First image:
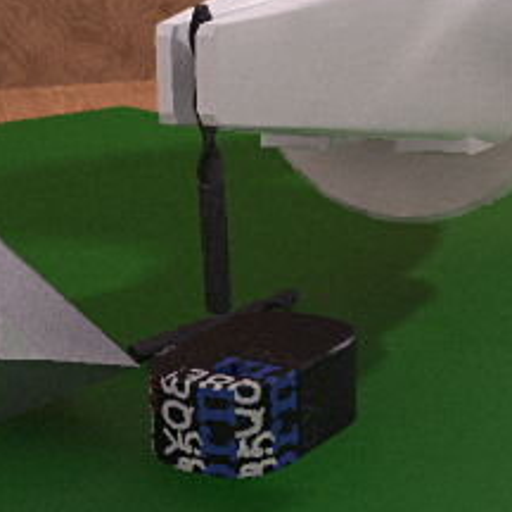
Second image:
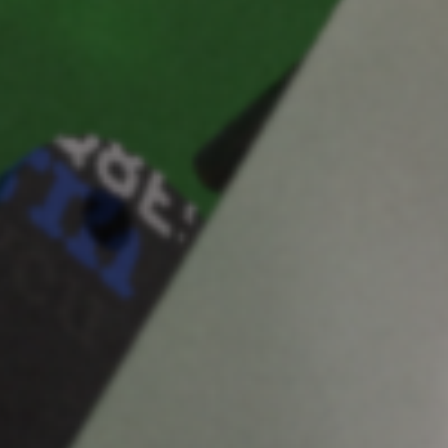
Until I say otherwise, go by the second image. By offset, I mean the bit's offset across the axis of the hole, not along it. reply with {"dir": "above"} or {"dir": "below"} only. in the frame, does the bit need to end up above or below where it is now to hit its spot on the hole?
{"dir": "above"}
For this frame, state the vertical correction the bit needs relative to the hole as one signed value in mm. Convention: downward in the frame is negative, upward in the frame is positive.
+2 mm
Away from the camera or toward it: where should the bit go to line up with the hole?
Toward it
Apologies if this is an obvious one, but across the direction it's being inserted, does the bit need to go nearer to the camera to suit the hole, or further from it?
nearer
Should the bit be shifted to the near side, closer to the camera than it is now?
Yes
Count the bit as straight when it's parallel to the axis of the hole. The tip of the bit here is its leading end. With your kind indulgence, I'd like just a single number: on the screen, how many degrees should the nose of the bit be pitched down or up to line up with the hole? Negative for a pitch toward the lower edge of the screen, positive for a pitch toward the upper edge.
+6°
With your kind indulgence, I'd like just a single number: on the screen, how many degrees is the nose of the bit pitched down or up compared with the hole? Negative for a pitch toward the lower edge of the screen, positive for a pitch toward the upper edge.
-6°
